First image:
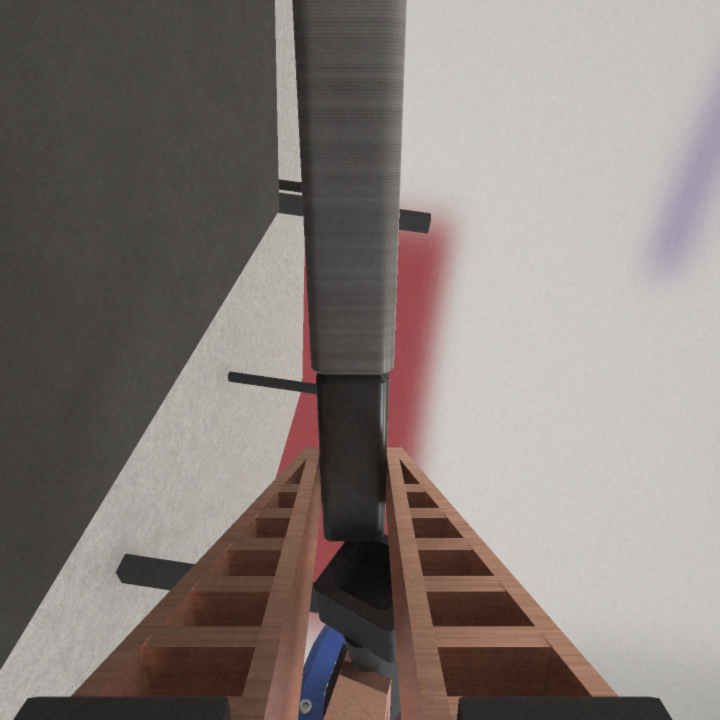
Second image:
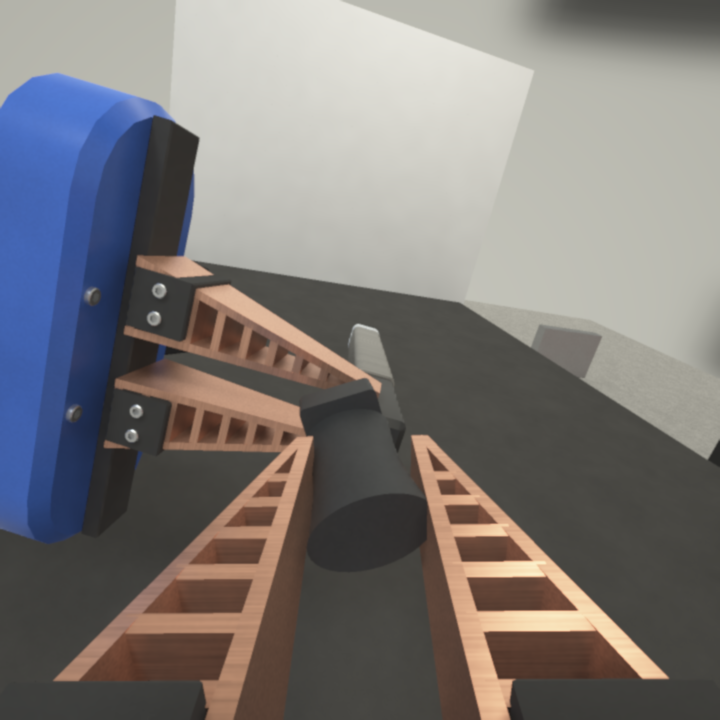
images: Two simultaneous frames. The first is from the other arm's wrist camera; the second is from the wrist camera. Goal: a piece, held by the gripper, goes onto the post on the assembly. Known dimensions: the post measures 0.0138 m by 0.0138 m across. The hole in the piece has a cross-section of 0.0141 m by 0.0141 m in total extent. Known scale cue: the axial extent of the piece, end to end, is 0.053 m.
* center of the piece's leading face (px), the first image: (373, 570)
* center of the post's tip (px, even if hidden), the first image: (354, 524)
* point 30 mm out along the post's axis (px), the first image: (354, 610)
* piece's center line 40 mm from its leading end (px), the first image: (380, 667)
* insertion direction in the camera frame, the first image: [0.00, -0.90, -0.43]
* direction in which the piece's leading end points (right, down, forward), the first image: [-0.06, -0.86, -0.51]
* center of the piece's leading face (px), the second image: (343, 419)
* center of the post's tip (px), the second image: (377, 441)
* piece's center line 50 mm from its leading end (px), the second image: (369, 521)
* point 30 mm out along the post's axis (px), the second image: (386, 499)
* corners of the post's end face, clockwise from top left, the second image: (366, 421), (399, 430), (389, 461), (356, 452)
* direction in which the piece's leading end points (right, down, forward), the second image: [-0.12, -0.21, 0.97]
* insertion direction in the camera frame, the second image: [-0.02, -0.24, 0.97]
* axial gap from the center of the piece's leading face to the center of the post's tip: 2 mm
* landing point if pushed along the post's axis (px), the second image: (343, 417)
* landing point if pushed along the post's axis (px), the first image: (373, 564)
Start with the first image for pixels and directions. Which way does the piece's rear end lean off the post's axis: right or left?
right
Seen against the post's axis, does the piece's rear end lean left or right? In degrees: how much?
right, 3°
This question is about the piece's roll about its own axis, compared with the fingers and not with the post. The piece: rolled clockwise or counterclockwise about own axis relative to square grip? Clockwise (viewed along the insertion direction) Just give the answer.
counterclockwise
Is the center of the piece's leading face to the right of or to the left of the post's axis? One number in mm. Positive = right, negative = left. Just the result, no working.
+4
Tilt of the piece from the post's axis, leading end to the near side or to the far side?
near side
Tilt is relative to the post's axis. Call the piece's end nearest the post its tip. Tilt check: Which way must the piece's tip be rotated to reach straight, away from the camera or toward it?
The tip must be rotated 5° away from the camera.
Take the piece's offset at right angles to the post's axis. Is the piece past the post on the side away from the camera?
No
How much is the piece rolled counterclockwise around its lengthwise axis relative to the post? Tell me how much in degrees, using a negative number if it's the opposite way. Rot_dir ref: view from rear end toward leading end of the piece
+32
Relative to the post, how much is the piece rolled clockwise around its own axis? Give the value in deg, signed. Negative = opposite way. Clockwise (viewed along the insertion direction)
-32
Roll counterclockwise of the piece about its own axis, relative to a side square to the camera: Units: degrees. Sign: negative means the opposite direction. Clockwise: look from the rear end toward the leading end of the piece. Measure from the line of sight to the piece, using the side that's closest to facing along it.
+34
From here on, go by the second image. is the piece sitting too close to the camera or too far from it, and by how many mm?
too close to the camera, 8 mm
